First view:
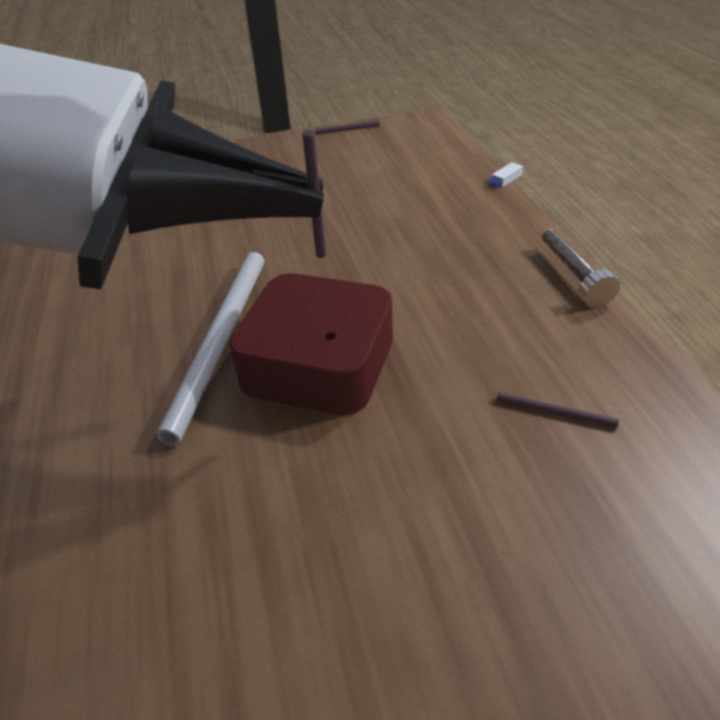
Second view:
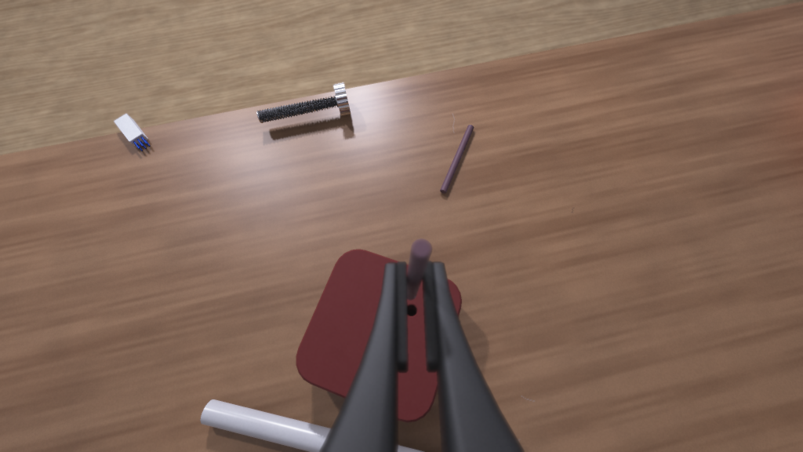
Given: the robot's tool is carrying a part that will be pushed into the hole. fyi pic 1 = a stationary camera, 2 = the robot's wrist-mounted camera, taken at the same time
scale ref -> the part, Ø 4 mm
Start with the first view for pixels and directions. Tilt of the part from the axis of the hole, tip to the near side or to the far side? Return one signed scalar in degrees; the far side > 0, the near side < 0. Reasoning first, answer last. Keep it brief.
Tip at [321, 255]
30 mm back along its center line: [313, 185]
If it were straight, that would be at [313, 183]
The difference has a component of 1.9 px to the near side
At about 1.35 px/mm, that's 1.9 / 1.35 = 1.4 mm
Its top leans asin(1.4 / 30) = 3° that way, so its tip points to the far side
Answer: 3
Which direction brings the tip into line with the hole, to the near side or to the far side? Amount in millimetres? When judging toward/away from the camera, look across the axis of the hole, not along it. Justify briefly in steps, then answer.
Tip at [321, 255], hole at [329, 336]
Gap along the axis ≈ 40.5 mm
Pushed straight in, it lands at [329, 335]
Its miss has a component of 0.6 px to the far side
Scale that way ≈ 1.52 px/mm
Offset = 0.6 / 1.52 = 0.4 mm
Answer: Near side, 0.4 mm
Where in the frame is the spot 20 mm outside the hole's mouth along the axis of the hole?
[325, 298]
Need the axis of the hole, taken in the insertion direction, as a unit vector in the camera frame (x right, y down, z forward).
[0.05, 0.73, 0.68]
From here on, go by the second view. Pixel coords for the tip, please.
[410, 294]
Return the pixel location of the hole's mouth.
[411, 310]
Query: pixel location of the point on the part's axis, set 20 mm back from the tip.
[413, 280]
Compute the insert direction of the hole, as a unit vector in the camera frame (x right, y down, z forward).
[0.02, 0.37, 0.93]
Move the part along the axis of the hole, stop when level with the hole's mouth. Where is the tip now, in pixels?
[410, 310]
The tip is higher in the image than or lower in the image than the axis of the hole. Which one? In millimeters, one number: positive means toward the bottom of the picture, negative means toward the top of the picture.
0.1
